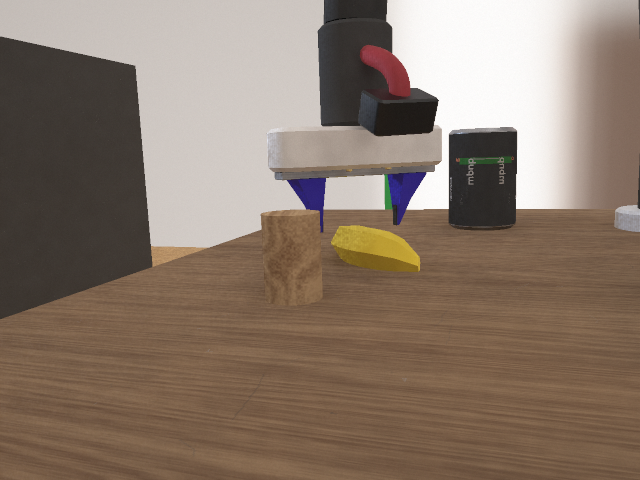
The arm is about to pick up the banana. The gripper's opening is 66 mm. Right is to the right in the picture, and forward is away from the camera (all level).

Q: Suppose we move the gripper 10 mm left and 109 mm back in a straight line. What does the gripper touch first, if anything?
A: The cylinder
